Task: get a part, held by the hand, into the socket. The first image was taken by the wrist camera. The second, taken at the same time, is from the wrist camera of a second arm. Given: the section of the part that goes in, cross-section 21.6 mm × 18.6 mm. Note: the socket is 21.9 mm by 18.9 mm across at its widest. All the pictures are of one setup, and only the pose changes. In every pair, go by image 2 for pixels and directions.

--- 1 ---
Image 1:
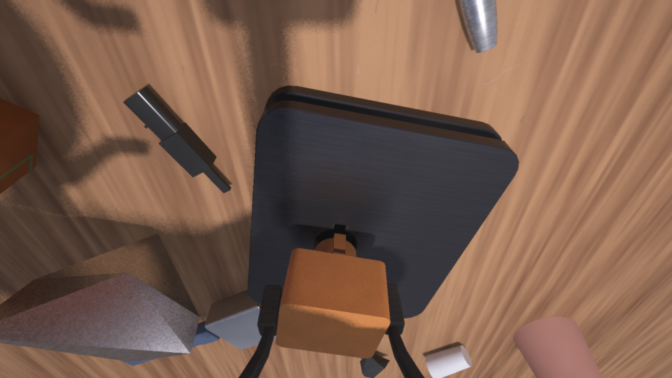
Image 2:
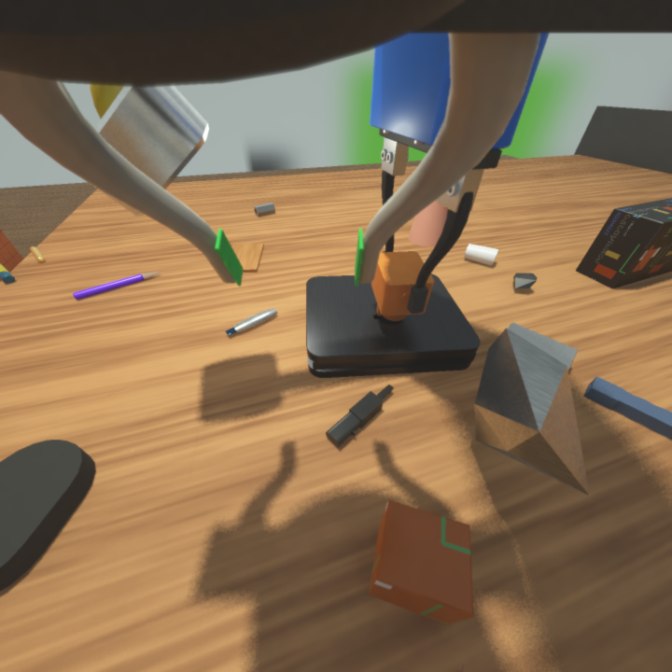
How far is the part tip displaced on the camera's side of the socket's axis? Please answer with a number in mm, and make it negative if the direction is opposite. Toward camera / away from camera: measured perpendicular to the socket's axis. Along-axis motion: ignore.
-1.2

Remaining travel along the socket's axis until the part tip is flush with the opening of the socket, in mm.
2.1 mm

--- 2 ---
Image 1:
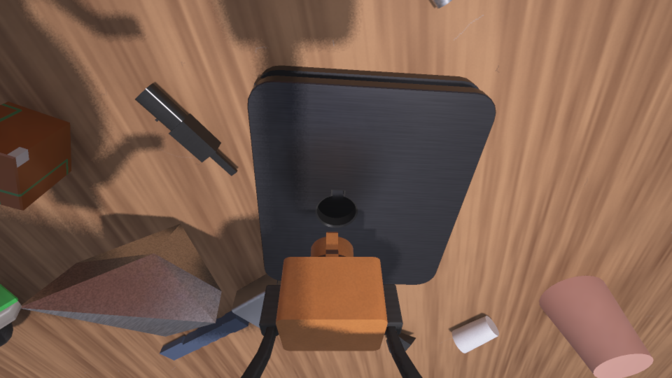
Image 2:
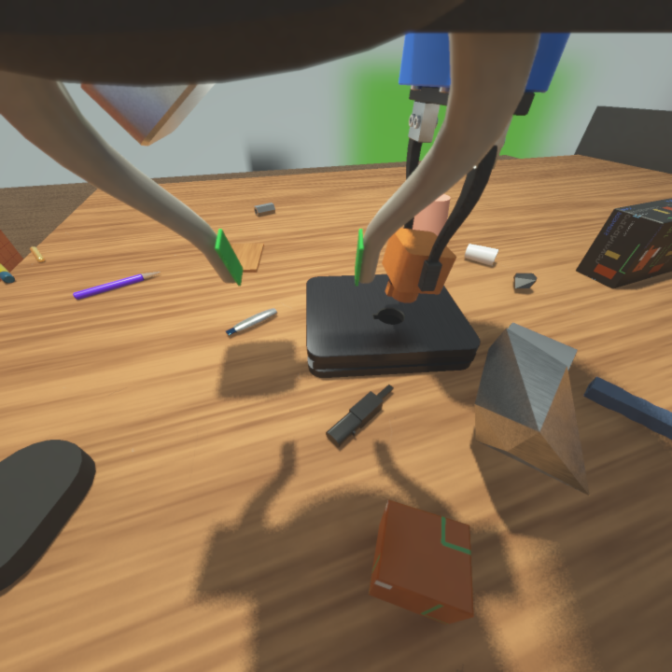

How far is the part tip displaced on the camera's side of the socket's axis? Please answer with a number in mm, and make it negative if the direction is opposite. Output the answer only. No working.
0.1

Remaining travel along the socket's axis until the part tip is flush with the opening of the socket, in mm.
18.6 mm

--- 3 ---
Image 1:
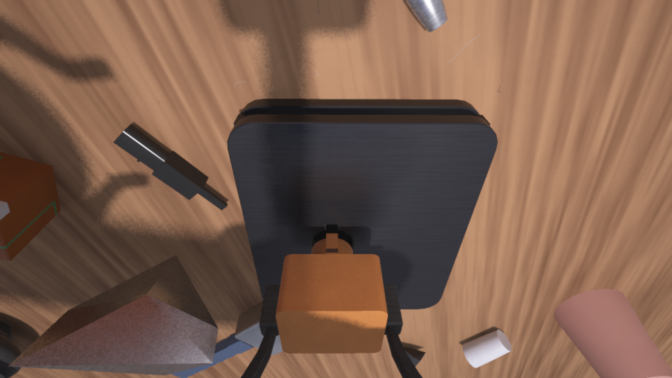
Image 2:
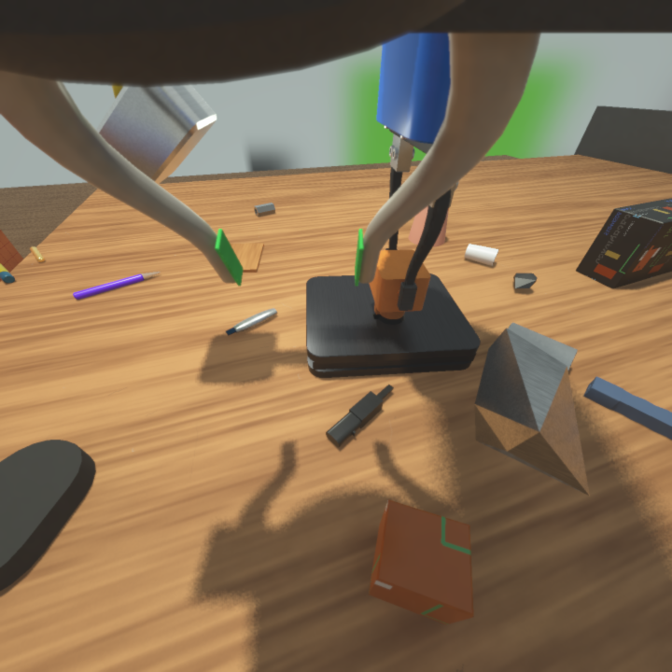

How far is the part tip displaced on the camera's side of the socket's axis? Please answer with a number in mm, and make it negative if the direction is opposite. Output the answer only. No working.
0.0

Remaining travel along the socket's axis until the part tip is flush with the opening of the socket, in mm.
3.7 mm

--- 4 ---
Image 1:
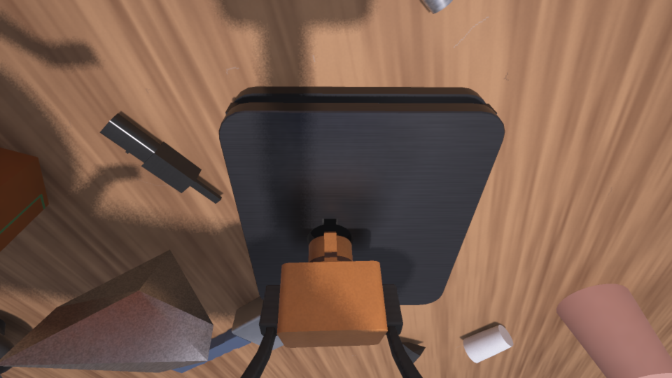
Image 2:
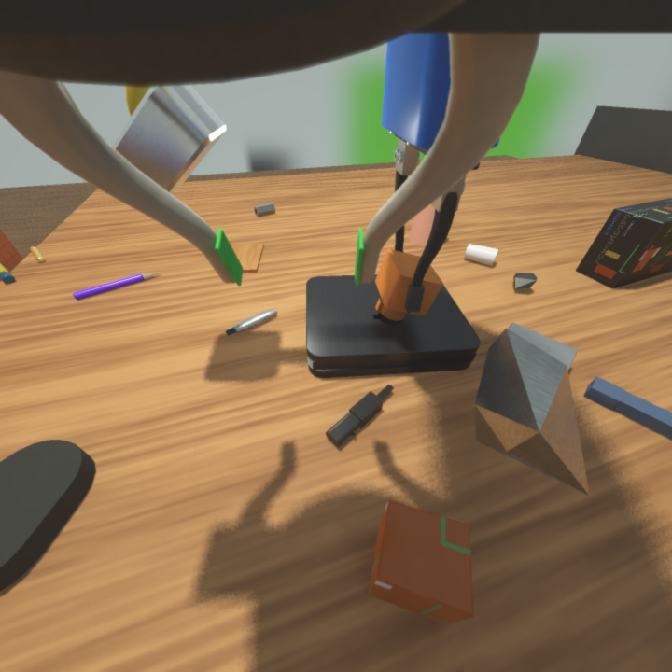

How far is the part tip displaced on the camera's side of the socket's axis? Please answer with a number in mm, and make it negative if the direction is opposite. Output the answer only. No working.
0.0

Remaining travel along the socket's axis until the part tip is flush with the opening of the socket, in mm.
2.5 mm

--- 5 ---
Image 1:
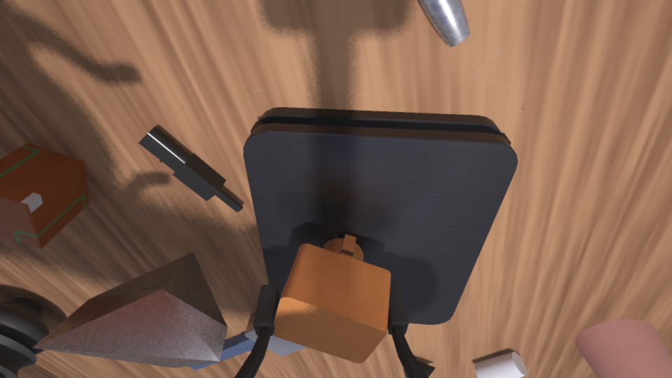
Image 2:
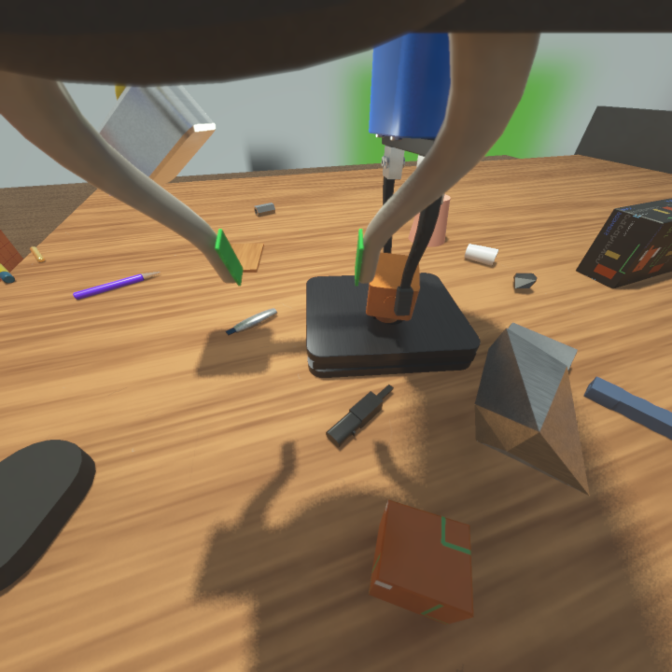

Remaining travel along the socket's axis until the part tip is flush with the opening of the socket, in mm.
1.1 mm

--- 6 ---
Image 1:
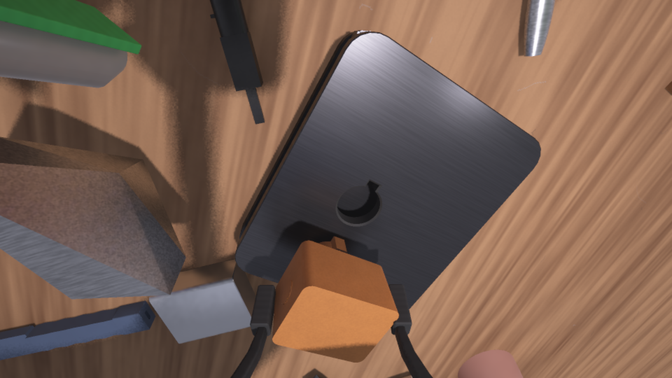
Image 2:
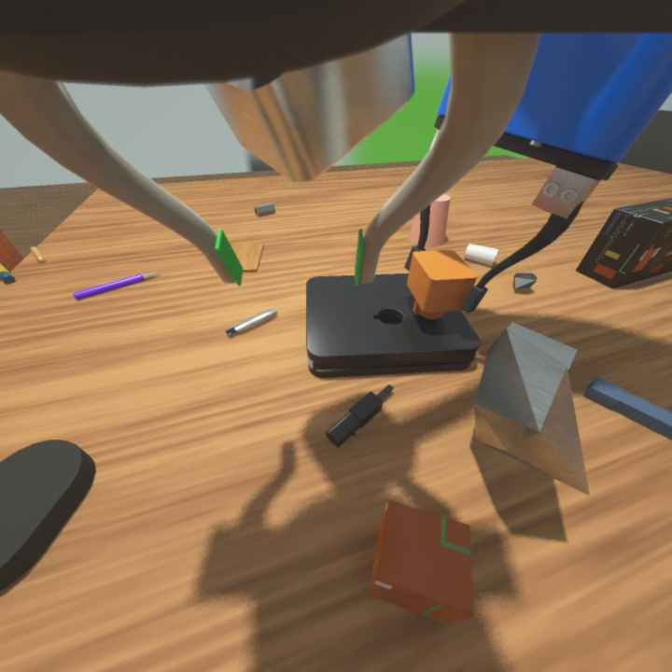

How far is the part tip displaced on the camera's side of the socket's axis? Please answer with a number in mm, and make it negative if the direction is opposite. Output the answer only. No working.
-10.3

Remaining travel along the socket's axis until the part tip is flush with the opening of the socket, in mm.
2.6 mm
